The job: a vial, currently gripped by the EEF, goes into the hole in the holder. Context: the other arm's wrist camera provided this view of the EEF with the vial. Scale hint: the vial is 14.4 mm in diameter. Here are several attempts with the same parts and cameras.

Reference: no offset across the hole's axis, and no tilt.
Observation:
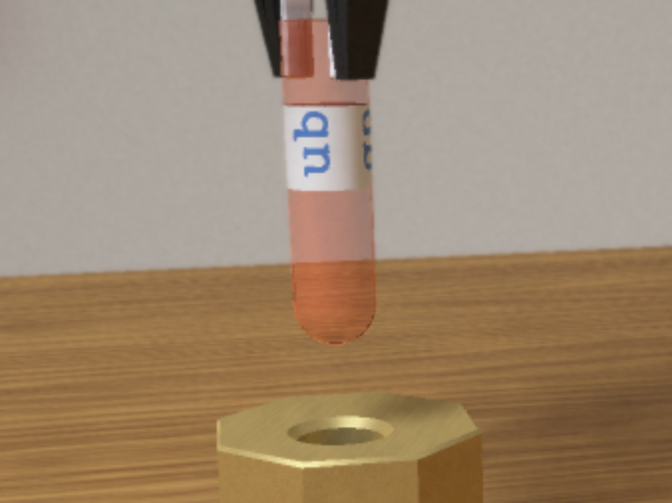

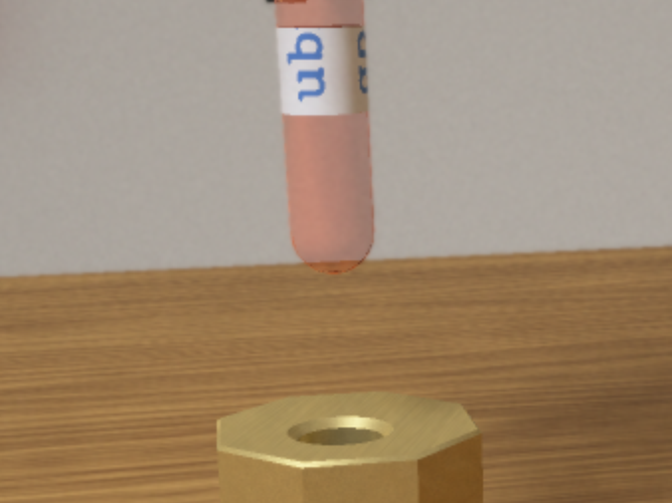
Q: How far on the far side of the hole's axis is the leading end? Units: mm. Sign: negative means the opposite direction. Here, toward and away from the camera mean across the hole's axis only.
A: -0.2
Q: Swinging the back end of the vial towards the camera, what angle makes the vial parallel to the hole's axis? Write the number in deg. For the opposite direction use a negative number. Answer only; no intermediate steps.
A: -2
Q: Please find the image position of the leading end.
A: (334, 272)
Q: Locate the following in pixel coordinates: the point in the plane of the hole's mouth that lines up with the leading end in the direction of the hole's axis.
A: (341, 430)

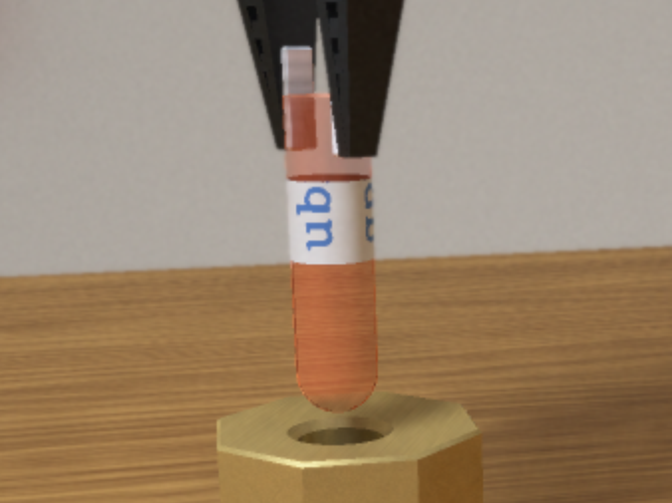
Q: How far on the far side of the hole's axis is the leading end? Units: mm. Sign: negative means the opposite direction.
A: -0.3
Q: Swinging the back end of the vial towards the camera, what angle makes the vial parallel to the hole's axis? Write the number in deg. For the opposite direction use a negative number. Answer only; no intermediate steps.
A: 0
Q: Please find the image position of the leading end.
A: (338, 410)
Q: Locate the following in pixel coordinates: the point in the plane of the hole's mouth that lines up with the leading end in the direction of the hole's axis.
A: (339, 430)

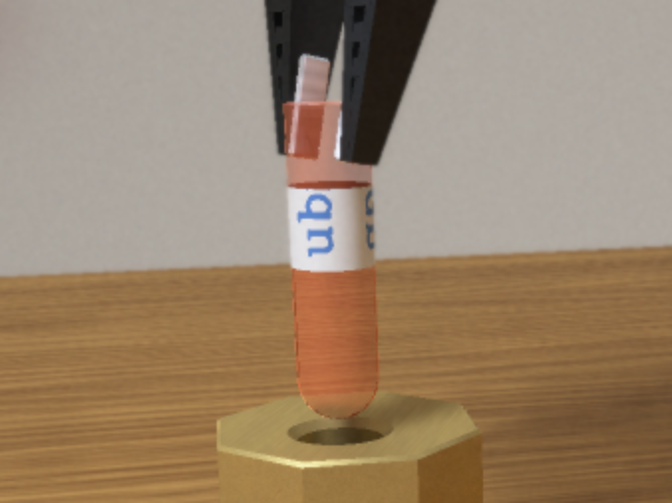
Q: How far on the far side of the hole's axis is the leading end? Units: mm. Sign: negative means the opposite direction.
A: 0.0
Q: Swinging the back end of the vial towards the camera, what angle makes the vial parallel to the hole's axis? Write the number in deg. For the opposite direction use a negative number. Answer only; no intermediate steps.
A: 0
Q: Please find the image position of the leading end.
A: (339, 417)
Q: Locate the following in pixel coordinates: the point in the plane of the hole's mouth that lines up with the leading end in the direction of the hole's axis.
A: (340, 430)

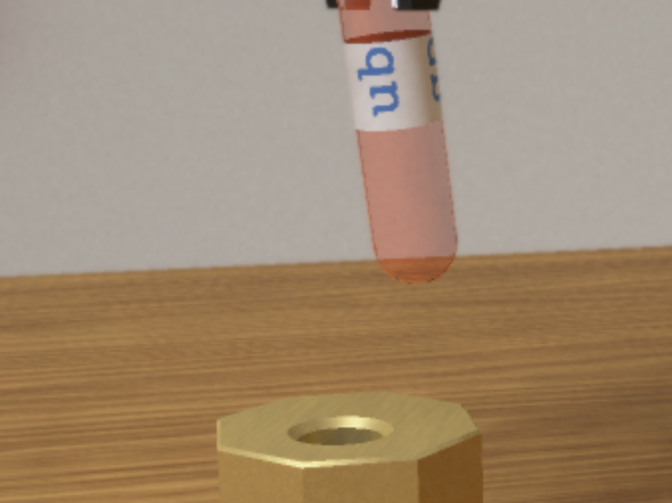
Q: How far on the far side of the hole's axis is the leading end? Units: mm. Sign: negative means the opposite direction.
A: -4.3
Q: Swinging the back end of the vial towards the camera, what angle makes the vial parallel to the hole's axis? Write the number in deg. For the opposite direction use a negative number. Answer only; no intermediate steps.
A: -6
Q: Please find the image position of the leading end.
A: (420, 281)
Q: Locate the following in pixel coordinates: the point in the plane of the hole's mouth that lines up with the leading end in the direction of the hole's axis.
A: (424, 434)

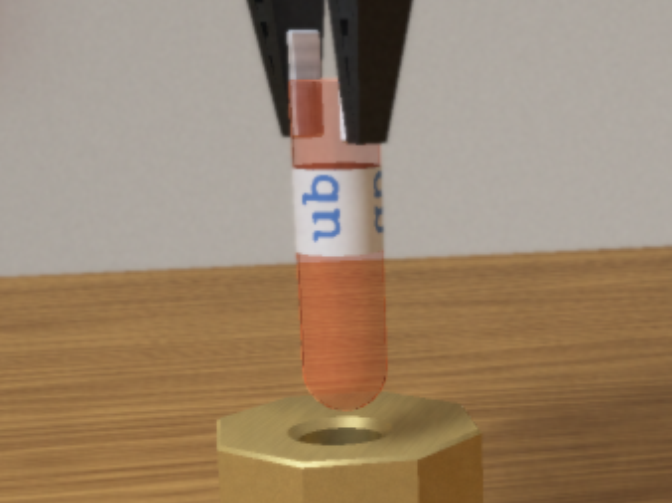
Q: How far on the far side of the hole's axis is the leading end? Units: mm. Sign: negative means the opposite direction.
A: -9.8
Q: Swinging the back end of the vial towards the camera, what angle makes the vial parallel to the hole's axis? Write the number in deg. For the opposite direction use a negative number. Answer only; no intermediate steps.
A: 0
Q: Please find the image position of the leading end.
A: (346, 409)
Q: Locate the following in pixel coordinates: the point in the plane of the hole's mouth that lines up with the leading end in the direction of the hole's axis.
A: (348, 445)

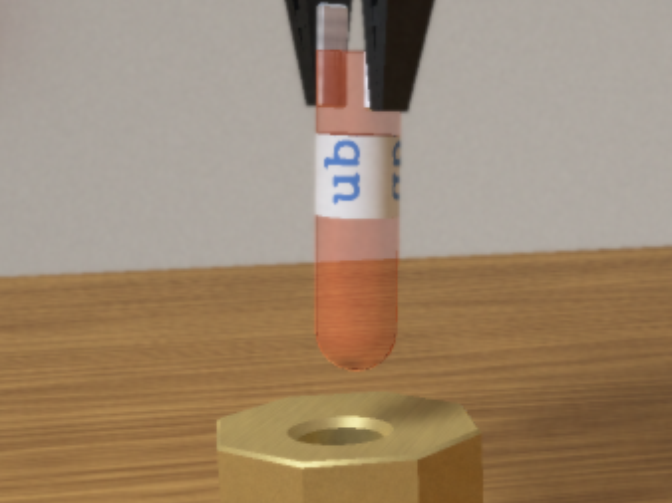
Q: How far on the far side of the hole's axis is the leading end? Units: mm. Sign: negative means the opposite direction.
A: 0.9
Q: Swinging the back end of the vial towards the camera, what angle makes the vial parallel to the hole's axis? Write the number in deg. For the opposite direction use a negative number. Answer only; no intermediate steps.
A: 2
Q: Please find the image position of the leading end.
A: (355, 369)
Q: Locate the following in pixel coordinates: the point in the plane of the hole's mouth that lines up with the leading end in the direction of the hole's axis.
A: (358, 428)

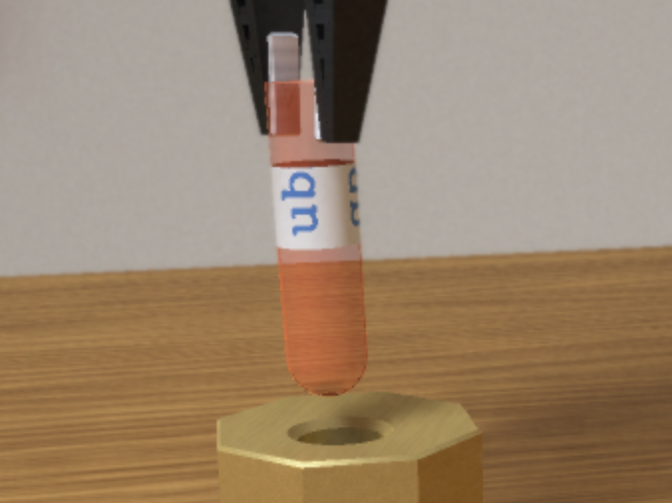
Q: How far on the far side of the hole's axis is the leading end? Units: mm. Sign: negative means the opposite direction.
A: 2.6
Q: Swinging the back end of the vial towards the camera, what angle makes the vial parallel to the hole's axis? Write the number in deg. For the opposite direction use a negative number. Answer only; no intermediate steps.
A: 0
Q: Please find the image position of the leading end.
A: (329, 394)
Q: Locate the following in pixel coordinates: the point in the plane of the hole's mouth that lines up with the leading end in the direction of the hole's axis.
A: (331, 427)
